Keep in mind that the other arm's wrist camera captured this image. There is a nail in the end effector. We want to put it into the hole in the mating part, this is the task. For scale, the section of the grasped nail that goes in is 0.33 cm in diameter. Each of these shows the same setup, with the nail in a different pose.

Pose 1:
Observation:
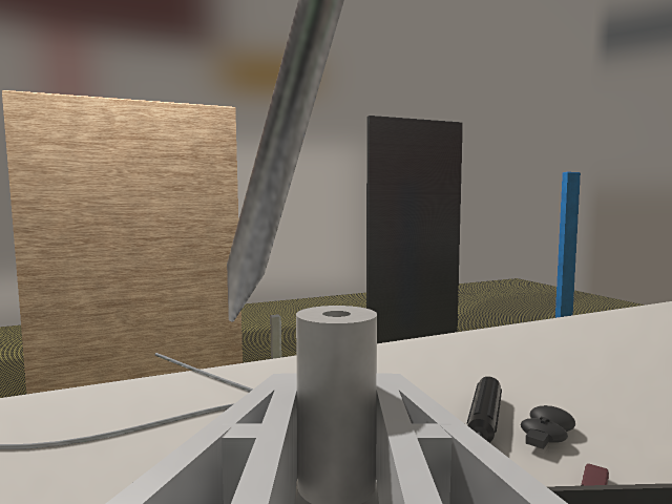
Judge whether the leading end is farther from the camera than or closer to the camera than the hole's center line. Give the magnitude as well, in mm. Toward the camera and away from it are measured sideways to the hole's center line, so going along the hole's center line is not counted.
closer, 18.0 mm
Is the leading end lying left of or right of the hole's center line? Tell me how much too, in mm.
left, 11.1 mm
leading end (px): (231, 320)
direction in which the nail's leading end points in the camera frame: [-0.30, 0.93, 0.21]

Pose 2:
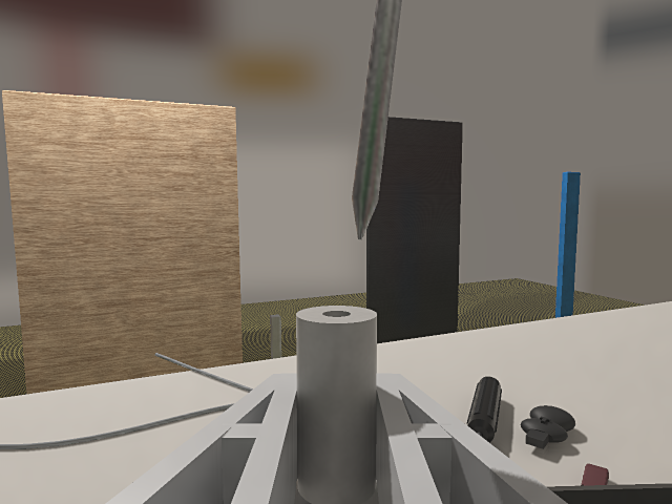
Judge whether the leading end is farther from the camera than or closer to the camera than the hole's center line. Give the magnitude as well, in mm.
closer, 1.8 mm
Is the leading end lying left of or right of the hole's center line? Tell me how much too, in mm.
right, 2.9 mm
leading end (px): (359, 239)
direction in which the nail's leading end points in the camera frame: [-0.13, 0.99, -0.11]

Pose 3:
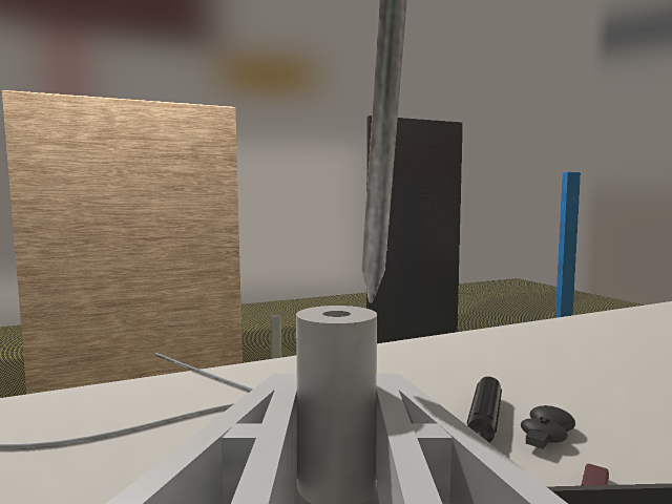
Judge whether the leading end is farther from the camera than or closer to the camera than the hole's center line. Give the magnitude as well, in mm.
farther, 6.8 mm
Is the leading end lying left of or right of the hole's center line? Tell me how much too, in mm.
right, 4.7 mm
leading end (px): (370, 302)
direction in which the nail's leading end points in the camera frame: [-0.05, 0.97, 0.25]

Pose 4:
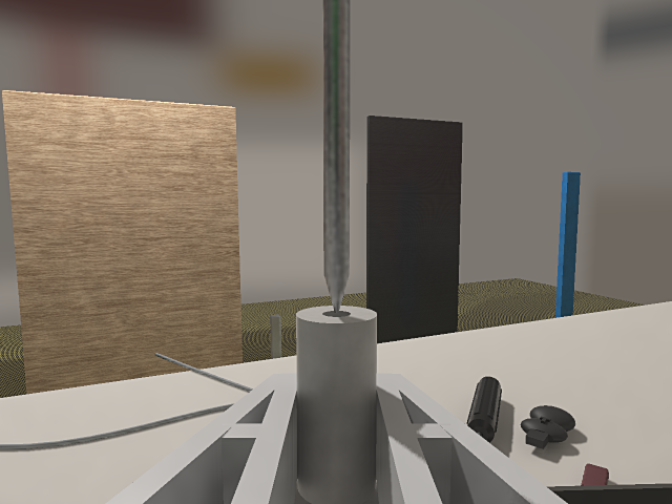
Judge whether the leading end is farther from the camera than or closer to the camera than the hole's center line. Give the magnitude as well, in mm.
0.0 mm
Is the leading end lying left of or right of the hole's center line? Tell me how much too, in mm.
0.0 mm
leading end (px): (336, 312)
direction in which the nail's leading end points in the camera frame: [0.00, 1.00, 0.08]

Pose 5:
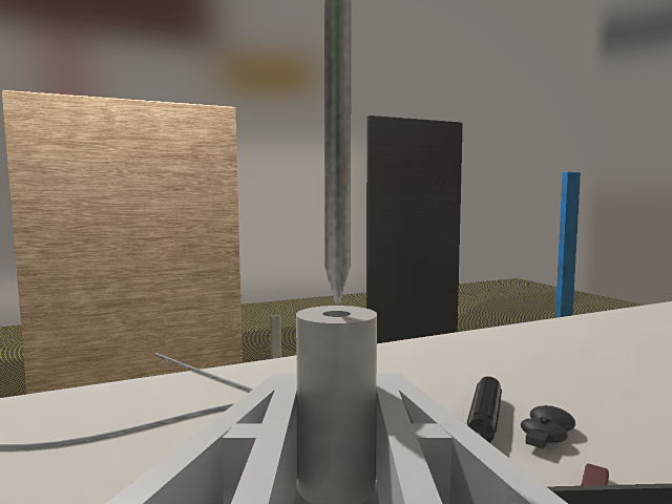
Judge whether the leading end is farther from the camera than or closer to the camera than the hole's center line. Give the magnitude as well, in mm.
closer, 0.1 mm
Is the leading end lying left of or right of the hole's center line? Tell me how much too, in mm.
right, 0.1 mm
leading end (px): (337, 305)
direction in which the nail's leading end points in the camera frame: [0.00, 1.00, 0.08]

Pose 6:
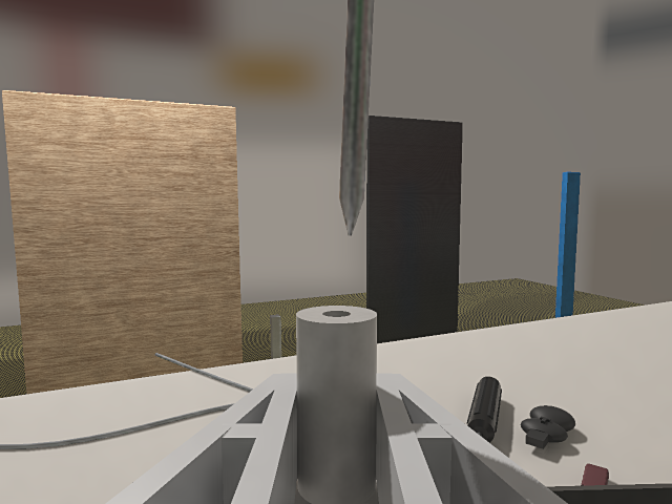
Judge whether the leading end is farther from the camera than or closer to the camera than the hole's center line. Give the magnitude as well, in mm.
farther, 2.8 mm
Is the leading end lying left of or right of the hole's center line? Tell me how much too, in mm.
right, 1.7 mm
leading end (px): (349, 235)
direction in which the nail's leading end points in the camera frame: [-0.04, 0.99, 0.12]
